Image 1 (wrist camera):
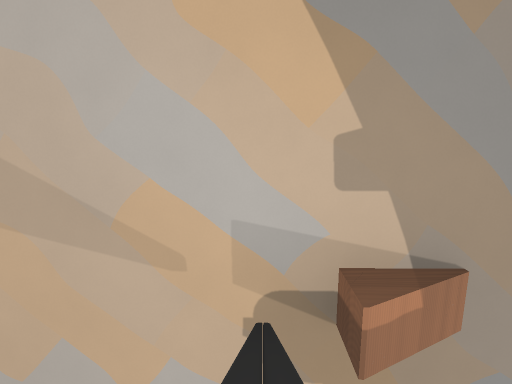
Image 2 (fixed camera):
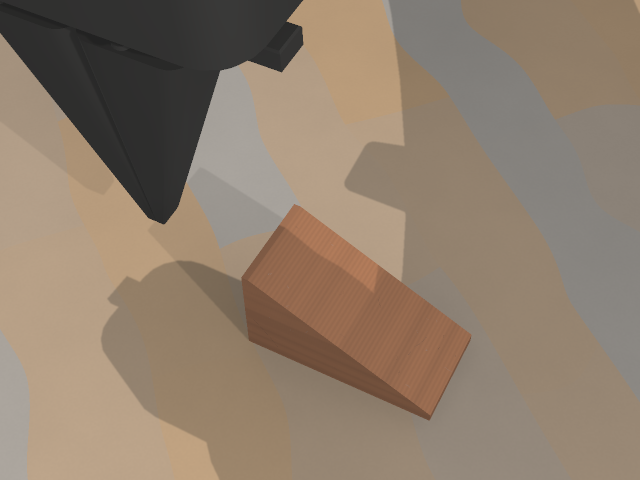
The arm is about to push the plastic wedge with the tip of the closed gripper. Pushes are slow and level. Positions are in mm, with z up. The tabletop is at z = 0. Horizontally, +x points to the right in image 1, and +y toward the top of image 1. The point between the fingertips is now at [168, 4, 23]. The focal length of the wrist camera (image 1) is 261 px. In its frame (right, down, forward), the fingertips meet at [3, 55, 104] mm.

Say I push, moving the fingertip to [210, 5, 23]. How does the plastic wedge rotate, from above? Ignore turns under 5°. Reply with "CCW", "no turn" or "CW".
no turn
